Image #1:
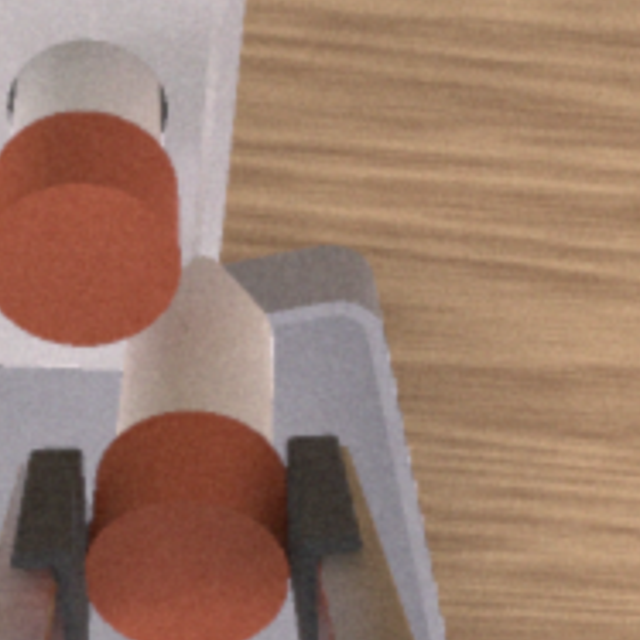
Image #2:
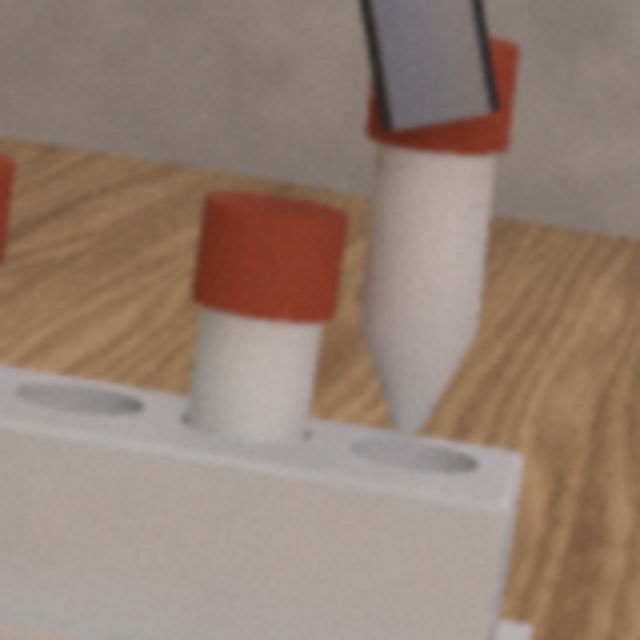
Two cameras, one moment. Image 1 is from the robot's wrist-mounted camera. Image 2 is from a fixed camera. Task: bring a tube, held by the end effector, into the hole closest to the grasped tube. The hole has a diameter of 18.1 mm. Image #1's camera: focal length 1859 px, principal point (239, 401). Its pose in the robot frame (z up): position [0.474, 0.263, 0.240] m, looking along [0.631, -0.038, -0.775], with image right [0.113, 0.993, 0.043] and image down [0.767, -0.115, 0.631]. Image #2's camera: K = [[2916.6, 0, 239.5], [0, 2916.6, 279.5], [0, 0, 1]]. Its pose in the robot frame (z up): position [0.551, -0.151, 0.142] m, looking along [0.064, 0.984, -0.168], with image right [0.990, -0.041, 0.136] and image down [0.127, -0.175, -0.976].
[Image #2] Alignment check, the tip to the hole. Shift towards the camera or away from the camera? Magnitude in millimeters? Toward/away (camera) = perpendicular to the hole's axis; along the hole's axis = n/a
Towards, 15 mm

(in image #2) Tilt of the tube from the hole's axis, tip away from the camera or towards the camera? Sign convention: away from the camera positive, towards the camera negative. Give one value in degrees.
3

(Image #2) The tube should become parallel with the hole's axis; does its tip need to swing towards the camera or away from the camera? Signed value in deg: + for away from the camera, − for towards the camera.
-3

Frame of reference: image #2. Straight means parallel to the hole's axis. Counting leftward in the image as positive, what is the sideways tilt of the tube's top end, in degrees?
3°

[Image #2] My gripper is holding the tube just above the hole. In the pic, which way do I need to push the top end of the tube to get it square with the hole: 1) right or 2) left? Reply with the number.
1

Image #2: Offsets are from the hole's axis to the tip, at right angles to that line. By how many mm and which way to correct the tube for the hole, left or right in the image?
2 mm right

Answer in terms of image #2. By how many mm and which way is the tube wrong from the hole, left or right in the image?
2 mm left
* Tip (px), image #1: (204, 270)
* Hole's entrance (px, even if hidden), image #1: (80, 279)
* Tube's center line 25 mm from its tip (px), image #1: (197, 392)
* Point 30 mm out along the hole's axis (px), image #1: (73, 439)
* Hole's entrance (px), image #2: (414, 455)
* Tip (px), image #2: (407, 428)
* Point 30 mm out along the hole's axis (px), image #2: (446, 241)
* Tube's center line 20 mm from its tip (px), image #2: (421, 291)
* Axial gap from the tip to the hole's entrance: 0 mm
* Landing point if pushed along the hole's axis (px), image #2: (406, 431)
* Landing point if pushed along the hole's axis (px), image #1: (203, 268)

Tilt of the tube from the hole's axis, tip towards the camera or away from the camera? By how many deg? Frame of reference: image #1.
Away, 2°

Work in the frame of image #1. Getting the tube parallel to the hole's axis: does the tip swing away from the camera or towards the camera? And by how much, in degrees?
Towards, 2°
